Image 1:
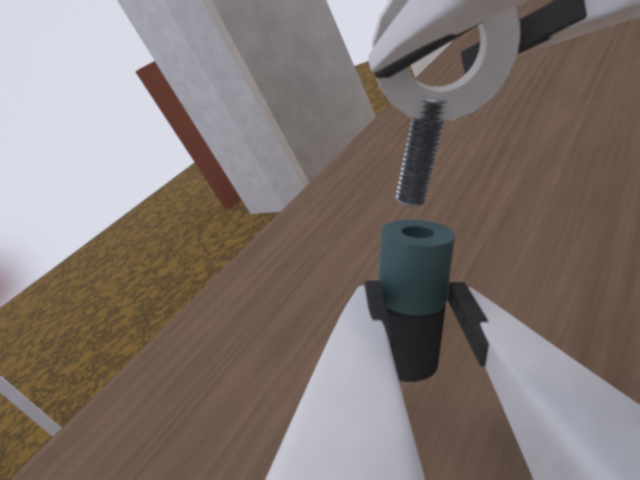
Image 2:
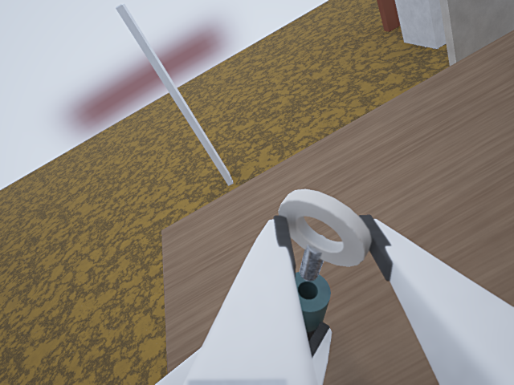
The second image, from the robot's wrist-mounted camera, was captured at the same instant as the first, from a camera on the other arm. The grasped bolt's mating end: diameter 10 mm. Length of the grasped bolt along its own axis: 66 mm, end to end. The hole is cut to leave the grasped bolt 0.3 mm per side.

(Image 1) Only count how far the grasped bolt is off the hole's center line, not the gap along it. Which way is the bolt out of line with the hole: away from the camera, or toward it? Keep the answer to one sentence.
It is out of line away from the camera.
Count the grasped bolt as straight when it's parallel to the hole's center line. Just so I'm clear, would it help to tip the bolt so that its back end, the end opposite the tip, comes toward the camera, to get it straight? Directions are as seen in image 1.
No
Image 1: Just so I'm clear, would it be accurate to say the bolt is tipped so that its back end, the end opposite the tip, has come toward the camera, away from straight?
Yes
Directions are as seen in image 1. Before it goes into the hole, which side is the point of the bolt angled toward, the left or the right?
It's angled toward the left.
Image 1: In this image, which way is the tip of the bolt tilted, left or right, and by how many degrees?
Left, 7.0 degrees
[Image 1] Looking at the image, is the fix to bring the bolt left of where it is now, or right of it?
The fix is to bring it right.
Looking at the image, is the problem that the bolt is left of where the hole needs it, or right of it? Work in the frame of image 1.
It's left of it.
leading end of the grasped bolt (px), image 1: [409, 200]
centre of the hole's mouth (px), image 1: [417, 231]
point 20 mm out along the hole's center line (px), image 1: [423, 172]
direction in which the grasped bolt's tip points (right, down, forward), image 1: [-0.10, 0.85, 0.52]
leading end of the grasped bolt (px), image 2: [309, 272]
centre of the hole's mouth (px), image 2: [307, 290]
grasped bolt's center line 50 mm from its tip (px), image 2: [323, 225]
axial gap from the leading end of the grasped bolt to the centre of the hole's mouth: 0.010 m
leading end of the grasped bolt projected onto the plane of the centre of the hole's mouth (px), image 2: [307, 282]
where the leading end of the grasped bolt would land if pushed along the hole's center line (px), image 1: [407, 227]
